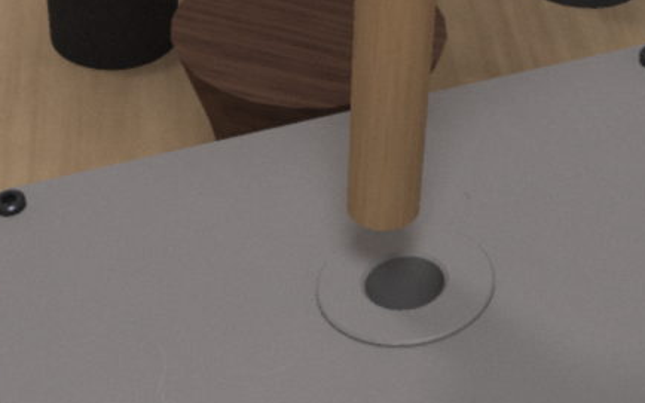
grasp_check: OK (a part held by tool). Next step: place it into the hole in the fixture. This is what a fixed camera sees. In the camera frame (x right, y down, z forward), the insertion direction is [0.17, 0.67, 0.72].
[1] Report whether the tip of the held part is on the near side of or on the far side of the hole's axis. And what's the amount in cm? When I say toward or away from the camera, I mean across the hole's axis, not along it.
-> 0.34 cm to the far side
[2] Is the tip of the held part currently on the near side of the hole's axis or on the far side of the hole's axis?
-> Far side
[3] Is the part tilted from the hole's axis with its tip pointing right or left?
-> Left
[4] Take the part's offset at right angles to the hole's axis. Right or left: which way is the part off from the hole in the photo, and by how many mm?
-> Left, 2.0 mm
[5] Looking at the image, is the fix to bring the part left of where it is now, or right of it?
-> The fix is to bring it right.
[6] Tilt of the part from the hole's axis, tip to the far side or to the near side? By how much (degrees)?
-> 1.2° to the near side
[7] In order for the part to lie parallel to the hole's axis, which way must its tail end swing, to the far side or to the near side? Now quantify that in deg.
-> 1.2° to the near side
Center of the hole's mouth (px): [404, 280]
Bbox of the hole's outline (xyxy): [364, 253, 444, 307]
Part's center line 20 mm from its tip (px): [390, 90]
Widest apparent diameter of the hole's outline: 80 px
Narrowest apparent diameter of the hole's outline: 54 px
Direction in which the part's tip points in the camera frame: [0.04, 0.69, 0.72]
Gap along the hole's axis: 1.13 cm
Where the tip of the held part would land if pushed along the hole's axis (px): [389, 266]
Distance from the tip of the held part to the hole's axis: 0.40 cm
